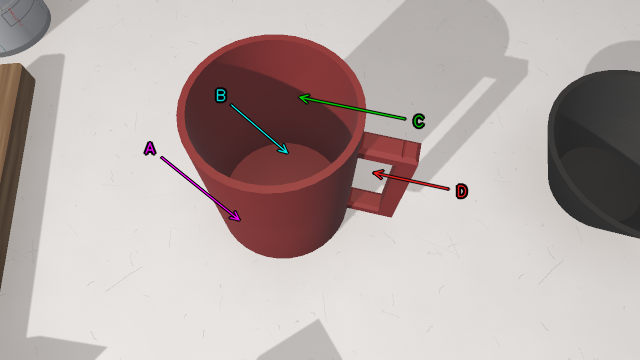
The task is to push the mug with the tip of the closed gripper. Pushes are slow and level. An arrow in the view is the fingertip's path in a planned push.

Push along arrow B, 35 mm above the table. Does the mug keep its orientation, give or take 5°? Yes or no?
No
